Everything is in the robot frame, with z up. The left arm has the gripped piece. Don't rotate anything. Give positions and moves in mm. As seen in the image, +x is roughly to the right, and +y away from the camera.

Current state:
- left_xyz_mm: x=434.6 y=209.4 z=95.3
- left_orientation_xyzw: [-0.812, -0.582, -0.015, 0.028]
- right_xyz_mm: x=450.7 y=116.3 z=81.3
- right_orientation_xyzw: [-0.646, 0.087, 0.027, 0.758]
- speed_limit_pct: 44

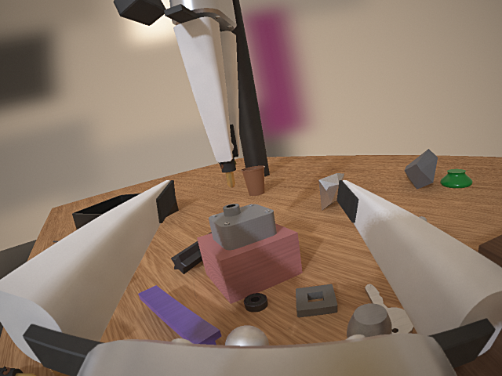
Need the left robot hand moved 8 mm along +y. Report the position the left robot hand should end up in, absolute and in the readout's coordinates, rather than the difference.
x=434.6 y=217.4 z=95.3
